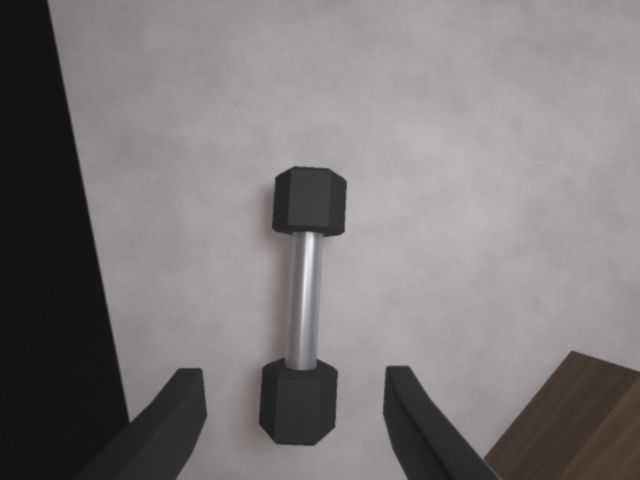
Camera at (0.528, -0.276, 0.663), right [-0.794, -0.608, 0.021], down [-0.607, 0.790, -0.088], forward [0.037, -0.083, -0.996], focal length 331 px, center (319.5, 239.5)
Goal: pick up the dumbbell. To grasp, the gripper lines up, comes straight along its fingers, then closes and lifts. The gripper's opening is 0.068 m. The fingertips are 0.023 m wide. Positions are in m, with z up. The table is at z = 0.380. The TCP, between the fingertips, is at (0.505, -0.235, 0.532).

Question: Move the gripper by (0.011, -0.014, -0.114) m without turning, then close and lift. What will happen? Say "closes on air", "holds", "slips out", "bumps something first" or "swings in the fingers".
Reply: slips out
